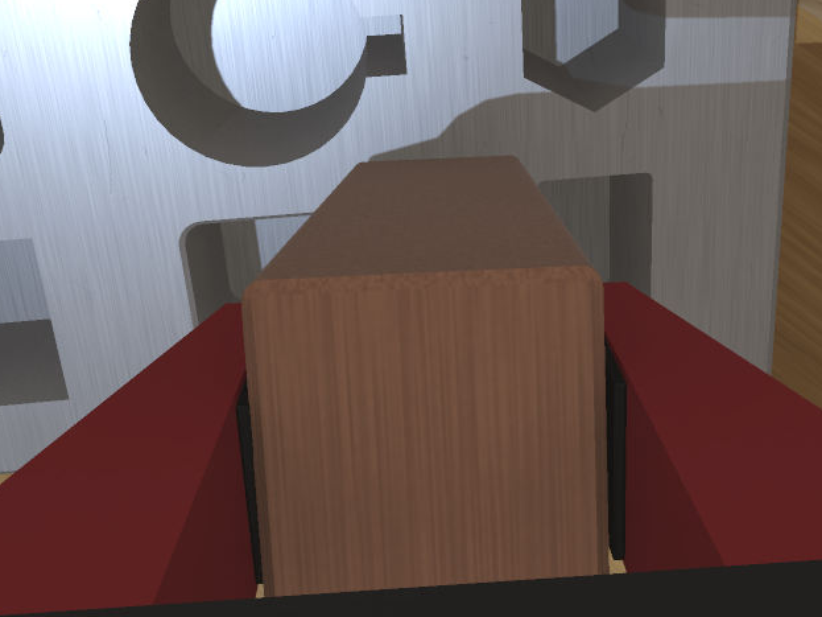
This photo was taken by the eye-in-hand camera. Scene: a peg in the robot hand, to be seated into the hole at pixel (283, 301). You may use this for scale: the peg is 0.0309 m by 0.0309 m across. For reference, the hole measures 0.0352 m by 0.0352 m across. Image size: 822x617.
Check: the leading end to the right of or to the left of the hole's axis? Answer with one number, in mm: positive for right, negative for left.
30.0
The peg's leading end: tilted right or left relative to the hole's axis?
right
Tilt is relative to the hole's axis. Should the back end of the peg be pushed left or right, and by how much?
Right, 4.7°
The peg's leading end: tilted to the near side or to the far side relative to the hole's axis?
far side
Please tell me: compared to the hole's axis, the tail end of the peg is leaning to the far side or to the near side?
near side
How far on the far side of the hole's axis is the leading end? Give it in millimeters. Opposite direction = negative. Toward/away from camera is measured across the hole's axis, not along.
-19.0
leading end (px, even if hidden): (440, 240)
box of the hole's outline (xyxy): [181, 212, 378, 385]
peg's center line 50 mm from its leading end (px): (437, 304)
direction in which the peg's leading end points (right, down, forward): [-0.02, -0.16, 0.99]
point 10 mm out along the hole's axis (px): (279, 324)
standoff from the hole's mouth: 11.7 mm
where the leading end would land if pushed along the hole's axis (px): (436, 217)
